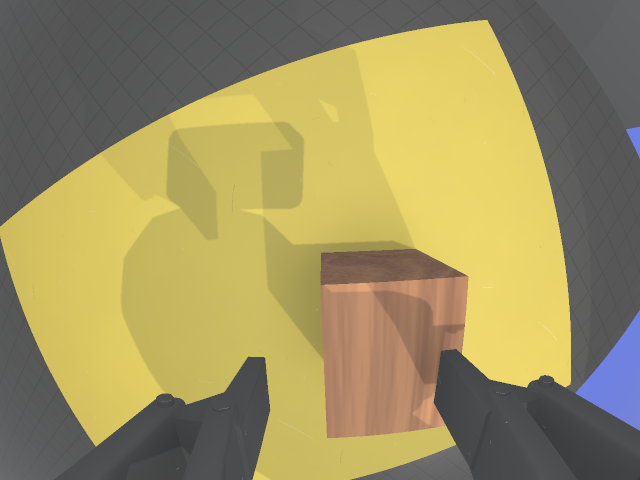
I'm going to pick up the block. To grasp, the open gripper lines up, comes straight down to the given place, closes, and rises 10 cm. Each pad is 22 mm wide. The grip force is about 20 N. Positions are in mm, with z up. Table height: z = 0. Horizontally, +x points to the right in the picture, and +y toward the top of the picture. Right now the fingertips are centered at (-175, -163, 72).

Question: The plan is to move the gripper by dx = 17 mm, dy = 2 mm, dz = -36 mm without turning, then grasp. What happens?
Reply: It's held firmly, and lifts cleanly.

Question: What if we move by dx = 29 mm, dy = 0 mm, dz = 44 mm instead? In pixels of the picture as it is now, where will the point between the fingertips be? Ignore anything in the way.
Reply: (488, 466)

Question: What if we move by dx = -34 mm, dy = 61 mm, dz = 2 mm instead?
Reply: (242, 196)
